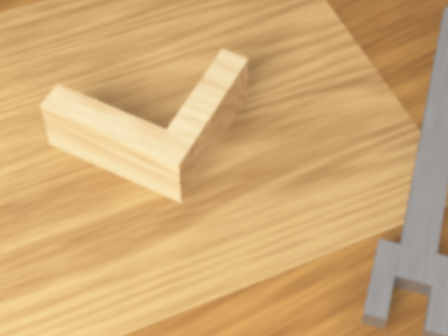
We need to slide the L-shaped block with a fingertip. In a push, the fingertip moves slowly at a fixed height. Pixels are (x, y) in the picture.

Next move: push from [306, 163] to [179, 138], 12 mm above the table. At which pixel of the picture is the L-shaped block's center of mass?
[158, 129]

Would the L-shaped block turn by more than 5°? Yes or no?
No
